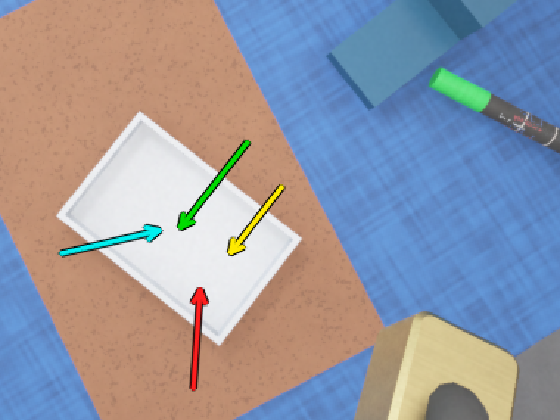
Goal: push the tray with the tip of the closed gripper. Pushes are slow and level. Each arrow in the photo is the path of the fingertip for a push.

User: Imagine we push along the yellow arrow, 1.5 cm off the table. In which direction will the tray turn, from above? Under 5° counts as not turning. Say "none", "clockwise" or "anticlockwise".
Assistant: clockwise

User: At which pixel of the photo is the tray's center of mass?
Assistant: (179, 225)

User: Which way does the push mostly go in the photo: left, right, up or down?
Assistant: down
